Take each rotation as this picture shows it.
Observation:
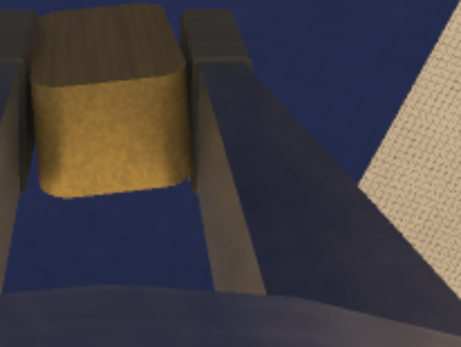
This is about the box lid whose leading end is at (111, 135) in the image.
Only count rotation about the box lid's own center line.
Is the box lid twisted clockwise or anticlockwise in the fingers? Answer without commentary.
anticlockwise
